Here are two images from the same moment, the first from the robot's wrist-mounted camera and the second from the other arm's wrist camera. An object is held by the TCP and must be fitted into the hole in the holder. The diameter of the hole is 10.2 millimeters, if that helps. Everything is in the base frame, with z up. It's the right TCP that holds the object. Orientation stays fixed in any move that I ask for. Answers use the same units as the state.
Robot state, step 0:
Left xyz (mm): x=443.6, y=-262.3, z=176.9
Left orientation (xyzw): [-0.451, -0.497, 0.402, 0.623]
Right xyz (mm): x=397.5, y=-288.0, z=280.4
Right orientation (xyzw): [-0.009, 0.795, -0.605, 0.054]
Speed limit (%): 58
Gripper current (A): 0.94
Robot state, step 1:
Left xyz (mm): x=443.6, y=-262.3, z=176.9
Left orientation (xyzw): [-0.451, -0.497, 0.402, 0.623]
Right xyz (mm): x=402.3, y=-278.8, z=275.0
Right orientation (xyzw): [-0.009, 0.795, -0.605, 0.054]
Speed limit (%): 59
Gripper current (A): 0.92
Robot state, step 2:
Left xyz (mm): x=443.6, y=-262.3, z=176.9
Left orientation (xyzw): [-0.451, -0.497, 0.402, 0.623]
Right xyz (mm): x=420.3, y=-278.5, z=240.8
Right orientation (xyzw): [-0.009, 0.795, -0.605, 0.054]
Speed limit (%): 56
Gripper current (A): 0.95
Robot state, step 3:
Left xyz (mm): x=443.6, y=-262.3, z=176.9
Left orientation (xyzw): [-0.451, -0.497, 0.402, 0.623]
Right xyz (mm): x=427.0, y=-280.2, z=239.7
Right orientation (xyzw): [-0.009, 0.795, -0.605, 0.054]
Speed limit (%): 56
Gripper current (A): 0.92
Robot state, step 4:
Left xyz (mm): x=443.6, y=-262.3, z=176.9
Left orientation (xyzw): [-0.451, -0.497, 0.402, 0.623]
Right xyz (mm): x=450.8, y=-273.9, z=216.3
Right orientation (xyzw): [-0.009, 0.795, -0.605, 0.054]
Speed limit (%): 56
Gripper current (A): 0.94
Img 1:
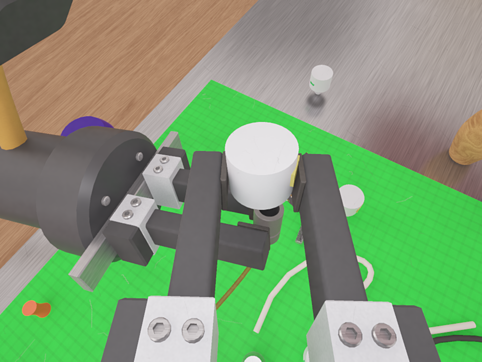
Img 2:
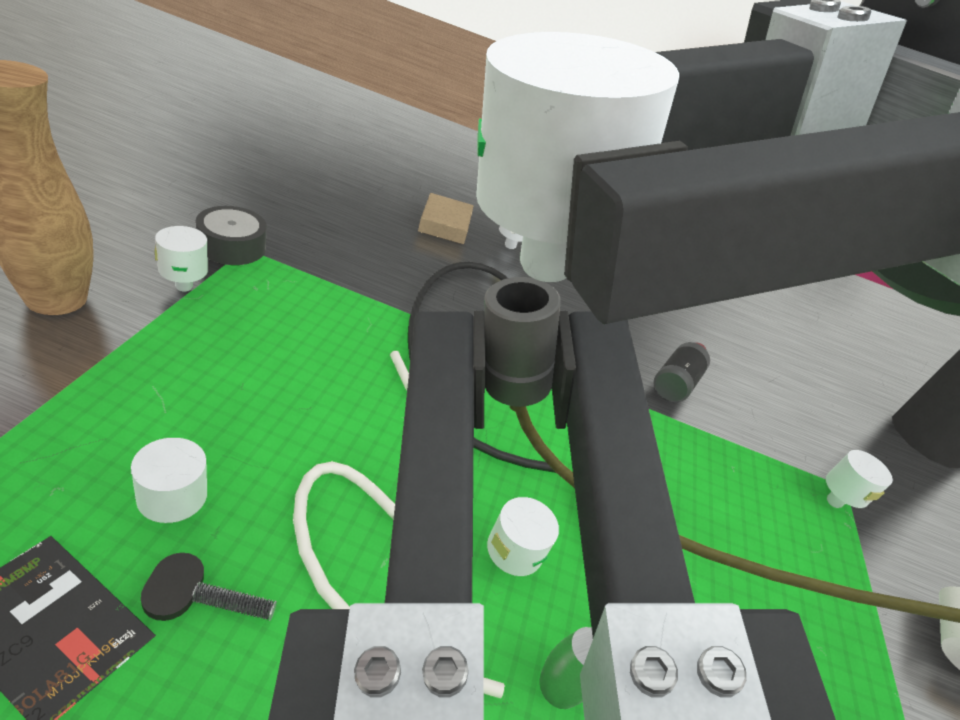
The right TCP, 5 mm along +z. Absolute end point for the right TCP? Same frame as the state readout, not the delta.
x=450.8, y=-273.9, z=221.3

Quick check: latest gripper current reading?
0.94 A
